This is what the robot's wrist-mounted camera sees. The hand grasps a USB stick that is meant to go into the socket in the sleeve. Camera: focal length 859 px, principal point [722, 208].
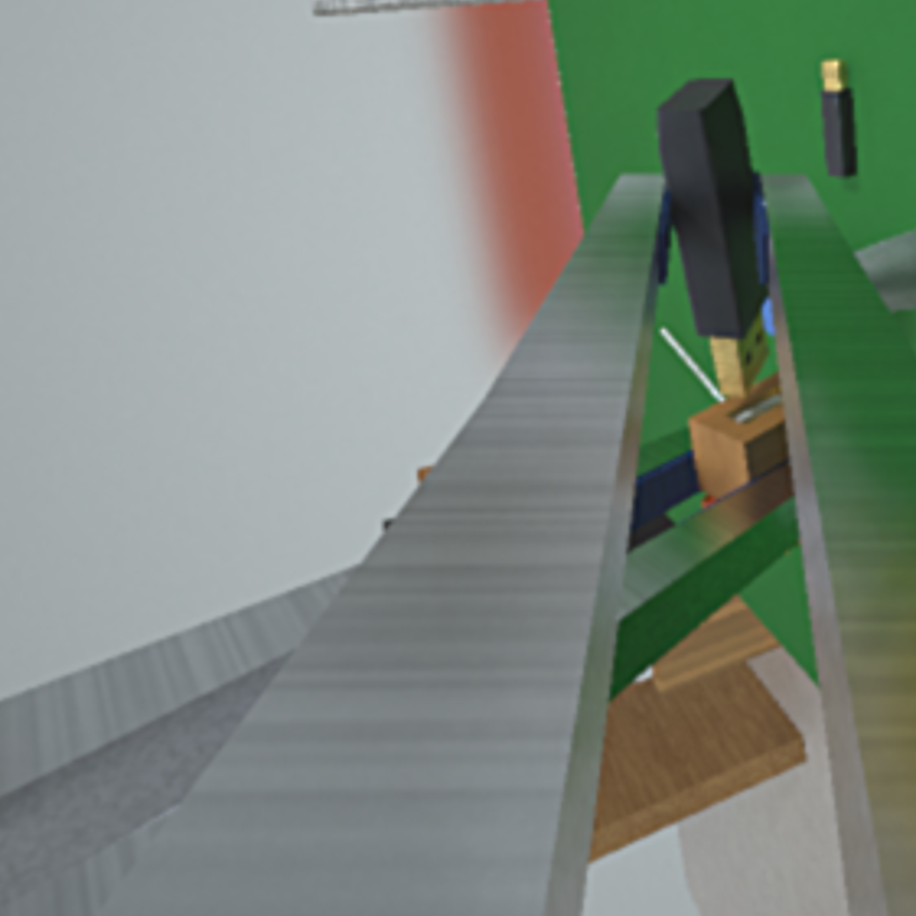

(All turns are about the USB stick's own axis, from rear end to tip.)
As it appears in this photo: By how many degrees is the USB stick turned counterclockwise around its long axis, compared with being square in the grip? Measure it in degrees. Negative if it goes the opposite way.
-22
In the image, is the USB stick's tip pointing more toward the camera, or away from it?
Away
